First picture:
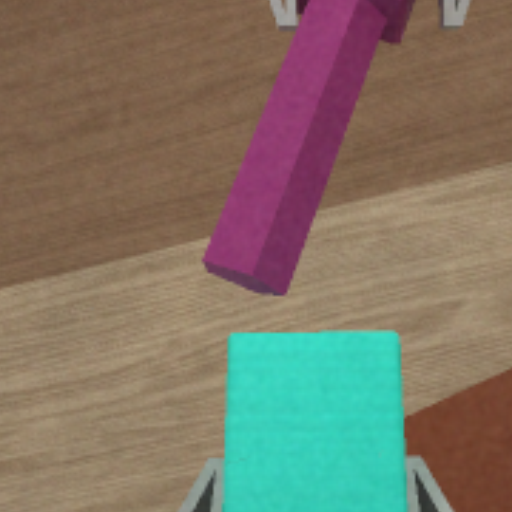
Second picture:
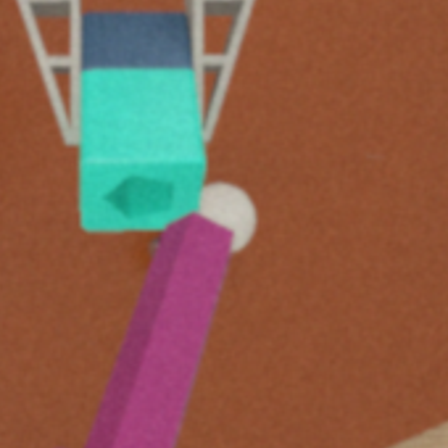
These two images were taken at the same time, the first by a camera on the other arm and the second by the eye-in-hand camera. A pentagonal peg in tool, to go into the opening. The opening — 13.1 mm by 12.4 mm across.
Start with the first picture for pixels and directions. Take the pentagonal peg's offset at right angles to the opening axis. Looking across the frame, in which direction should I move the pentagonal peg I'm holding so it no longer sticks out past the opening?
To the right.

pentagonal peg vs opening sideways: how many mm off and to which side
10.0 mm, left

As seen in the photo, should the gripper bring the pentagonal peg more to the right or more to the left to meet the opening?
It should bring it more to the right.

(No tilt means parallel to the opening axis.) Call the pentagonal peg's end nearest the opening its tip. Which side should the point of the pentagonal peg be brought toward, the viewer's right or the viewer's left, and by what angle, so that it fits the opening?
The viewer's right, 20°
